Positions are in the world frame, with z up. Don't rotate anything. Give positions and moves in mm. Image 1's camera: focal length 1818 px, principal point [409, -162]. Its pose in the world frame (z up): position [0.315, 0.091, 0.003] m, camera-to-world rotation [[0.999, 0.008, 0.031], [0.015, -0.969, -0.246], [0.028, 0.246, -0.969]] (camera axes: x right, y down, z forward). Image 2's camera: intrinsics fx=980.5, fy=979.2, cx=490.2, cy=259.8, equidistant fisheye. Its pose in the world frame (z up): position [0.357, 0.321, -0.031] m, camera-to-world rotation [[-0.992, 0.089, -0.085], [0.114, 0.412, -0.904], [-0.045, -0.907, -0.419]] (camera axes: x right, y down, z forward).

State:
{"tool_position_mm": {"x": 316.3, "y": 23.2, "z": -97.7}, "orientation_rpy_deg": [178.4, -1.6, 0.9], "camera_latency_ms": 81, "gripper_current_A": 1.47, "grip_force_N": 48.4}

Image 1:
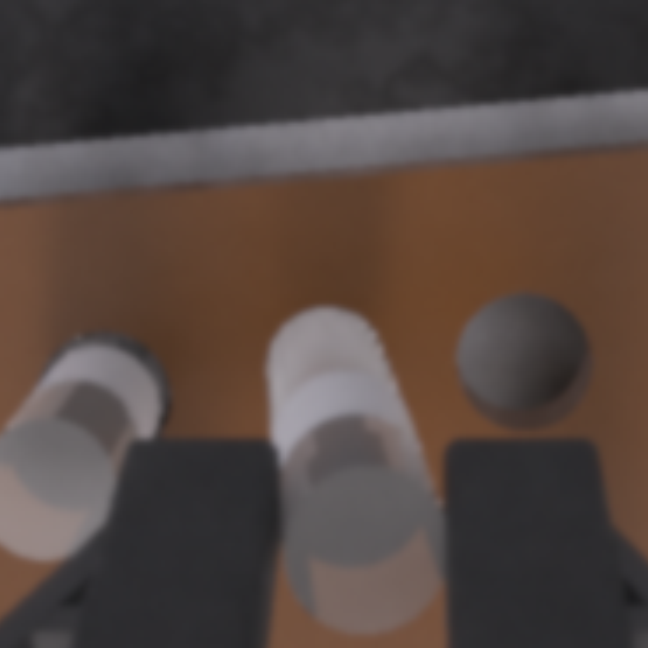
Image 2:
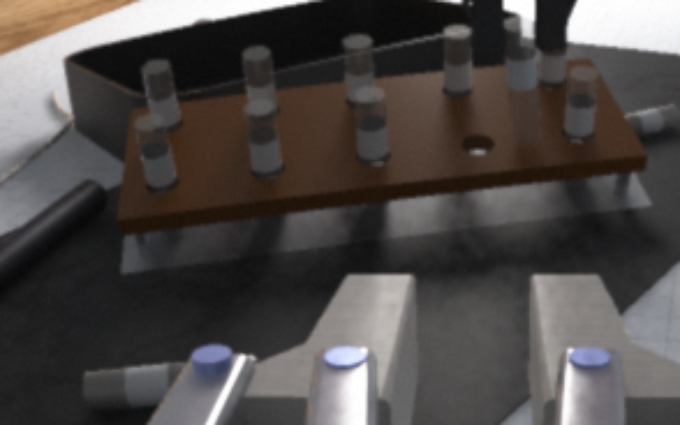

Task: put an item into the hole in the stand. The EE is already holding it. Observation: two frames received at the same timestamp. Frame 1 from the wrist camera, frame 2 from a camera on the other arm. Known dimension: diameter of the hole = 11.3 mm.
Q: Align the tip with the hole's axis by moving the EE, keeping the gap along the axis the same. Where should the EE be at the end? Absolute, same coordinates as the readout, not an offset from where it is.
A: {"x": 332.6, "y": 23.3, "z": -97.2}
